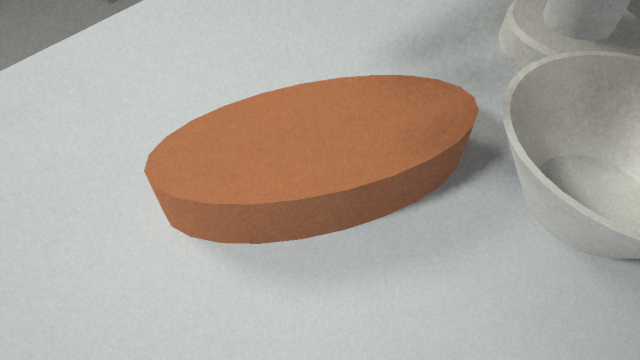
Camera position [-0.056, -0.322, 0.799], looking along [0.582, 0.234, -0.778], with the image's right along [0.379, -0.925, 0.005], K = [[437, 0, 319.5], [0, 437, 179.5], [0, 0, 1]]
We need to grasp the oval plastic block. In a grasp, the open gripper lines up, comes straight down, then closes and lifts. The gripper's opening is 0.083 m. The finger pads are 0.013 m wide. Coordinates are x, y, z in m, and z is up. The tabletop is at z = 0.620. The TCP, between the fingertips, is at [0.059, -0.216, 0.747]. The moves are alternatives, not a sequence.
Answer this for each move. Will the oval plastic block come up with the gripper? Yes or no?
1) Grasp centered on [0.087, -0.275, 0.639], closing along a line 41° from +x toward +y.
Yes
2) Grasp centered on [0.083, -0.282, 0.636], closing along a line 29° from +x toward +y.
No
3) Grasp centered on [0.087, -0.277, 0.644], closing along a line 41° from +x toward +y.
Yes
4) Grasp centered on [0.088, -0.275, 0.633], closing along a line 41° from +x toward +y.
Yes
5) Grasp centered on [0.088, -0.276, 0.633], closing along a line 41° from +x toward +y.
Yes
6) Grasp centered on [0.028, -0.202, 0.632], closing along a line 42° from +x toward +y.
No
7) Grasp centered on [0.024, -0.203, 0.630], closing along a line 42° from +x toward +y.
No
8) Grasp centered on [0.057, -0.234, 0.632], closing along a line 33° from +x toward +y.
Yes
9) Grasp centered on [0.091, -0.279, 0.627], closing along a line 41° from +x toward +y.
Yes
